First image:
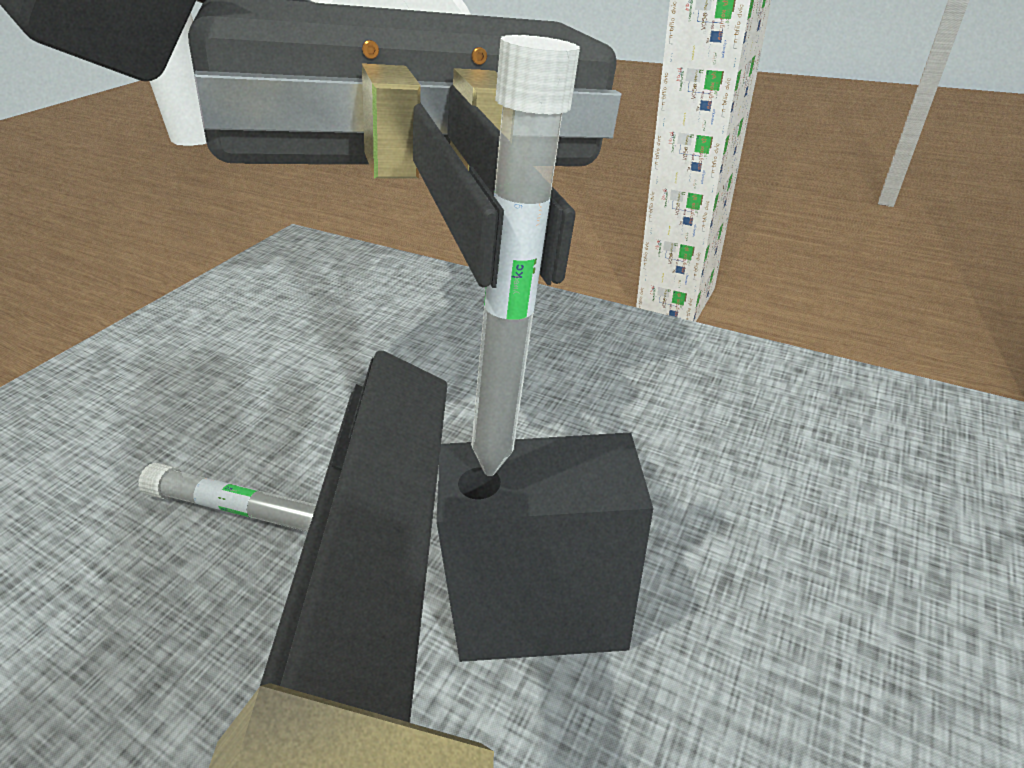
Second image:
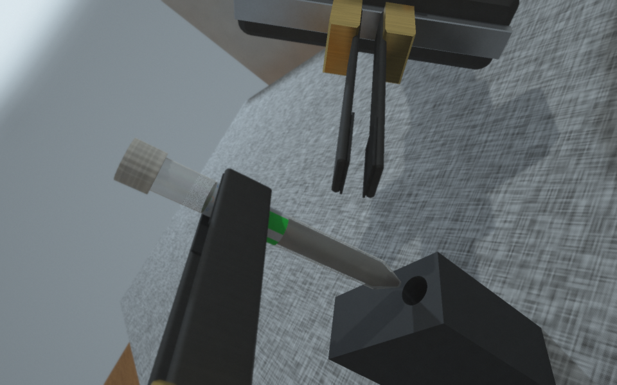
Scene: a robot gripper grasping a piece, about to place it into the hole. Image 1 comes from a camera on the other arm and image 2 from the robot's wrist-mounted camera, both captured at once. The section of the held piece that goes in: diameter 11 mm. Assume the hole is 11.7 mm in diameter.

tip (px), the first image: (489, 472)
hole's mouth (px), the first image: (479, 482)
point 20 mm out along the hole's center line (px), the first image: (474, 429)
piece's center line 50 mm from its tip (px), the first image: (508, 310)
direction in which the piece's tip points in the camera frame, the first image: [-0.10, 0.80, 0.59]
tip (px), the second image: (398, 284)
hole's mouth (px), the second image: (414, 290)
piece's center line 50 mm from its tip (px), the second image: (282, 230)
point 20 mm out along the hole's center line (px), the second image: (376, 265)
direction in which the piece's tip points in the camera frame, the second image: [0.84, 0.43, 0.33]
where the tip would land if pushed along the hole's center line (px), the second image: (407, 290)
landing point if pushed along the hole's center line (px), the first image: (490, 485)

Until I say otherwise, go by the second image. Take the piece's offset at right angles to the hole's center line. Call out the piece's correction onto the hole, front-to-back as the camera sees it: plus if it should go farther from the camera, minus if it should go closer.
-3 mm

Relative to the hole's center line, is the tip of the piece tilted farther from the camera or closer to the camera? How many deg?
closer, 4°

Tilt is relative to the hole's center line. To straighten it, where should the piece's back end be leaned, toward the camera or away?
It should be leaned toward the camera.

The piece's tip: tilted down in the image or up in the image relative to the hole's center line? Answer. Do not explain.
up

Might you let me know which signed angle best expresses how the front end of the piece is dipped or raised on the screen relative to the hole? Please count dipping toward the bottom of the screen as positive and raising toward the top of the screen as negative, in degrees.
-7°
